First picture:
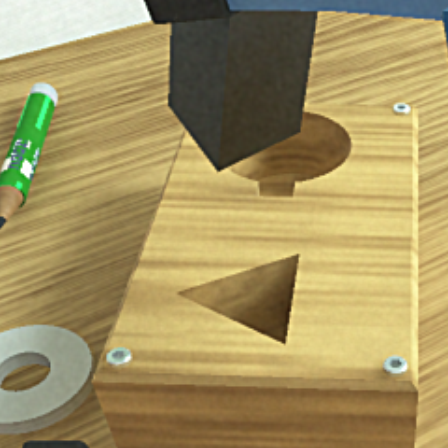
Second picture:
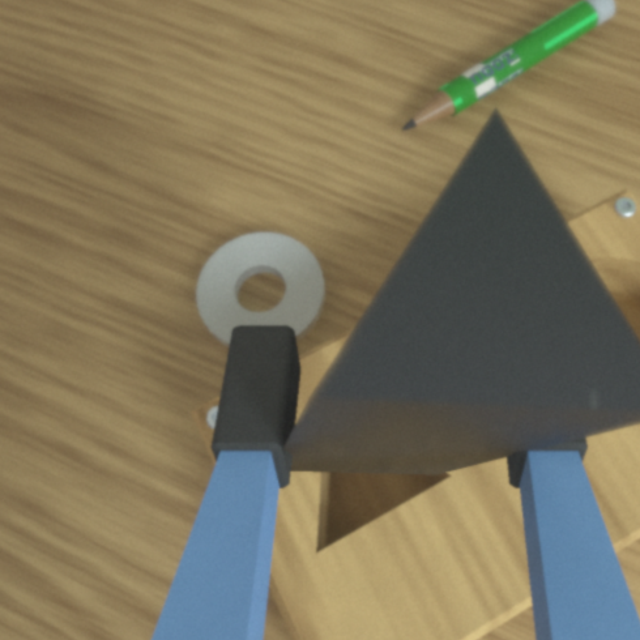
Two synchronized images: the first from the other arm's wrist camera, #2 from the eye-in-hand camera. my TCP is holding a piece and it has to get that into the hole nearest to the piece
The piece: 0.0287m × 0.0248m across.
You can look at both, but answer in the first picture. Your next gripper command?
Tilt the piece's top 12 degrees left and 4 degrees to the near side, pivoting on its tip. Twist it 29 degrees counterclockwise, as seen from its top. Then push it straight in.
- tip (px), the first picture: (229, 135)
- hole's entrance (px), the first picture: (253, 295)
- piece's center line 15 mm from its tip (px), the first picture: (235, 64)
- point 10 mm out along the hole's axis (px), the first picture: (249, 264)
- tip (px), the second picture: (357, 424)
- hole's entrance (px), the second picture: (364, 474)
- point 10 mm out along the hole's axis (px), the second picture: (362, 465)
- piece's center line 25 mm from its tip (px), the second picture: (381, 403)
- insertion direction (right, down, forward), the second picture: [0.00, 0.41, 0.91]
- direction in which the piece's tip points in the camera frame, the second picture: [-0.19, 0.30, 0.94]
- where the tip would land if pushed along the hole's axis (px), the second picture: (367, 470)
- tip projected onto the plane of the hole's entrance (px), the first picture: (252, 292)
